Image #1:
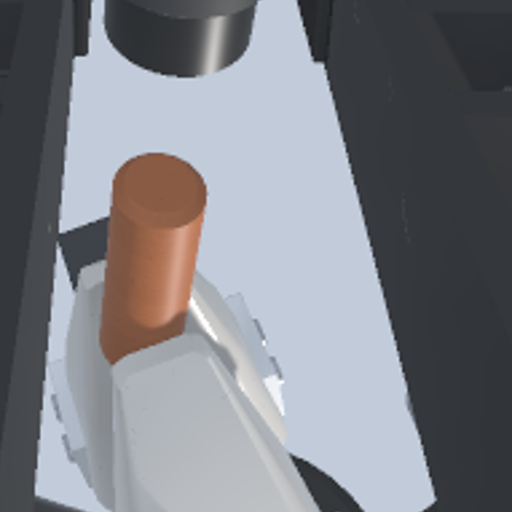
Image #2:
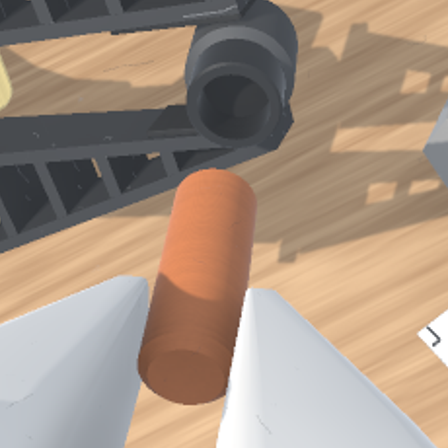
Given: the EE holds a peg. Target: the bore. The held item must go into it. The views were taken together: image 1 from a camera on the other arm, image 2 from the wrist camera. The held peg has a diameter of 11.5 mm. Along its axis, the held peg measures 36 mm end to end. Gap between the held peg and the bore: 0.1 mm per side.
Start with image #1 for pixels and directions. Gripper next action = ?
It's lined up and straight, so guide it straight in.
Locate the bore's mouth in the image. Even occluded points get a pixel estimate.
(176, 26)
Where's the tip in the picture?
(160, 182)
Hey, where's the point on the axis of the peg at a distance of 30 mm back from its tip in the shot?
(142, 321)
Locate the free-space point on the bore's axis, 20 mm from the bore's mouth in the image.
(161, 150)
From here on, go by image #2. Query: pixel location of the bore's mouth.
(233, 107)
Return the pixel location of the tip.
(217, 198)
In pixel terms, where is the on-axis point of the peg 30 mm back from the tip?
(192, 343)
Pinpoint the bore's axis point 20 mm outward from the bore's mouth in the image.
(220, 176)
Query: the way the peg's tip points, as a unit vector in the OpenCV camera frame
[0.06, -0.65, 0.75]
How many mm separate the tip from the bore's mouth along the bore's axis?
26.3 mm
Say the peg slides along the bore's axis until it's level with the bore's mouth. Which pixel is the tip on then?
(234, 105)
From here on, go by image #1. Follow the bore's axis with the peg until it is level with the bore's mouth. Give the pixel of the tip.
(180, 24)
